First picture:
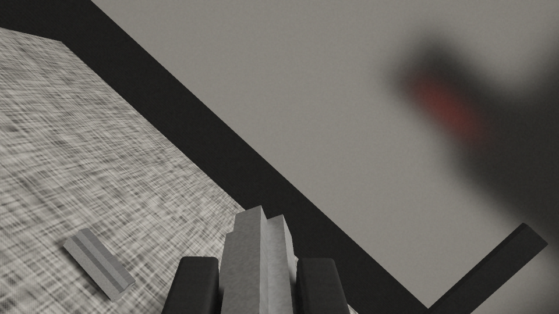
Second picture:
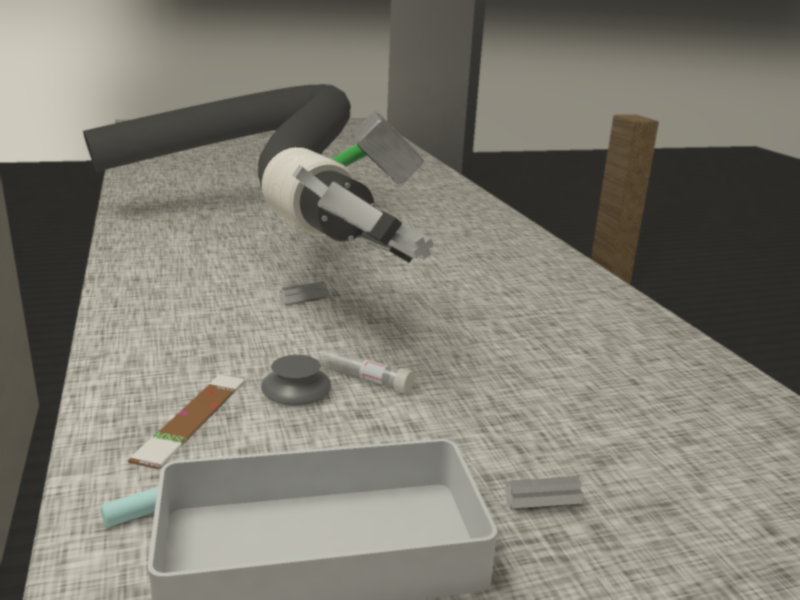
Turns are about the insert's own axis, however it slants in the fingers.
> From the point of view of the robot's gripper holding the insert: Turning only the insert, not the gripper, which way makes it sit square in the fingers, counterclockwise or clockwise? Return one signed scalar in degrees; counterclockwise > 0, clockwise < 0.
-22
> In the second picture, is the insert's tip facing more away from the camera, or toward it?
toward
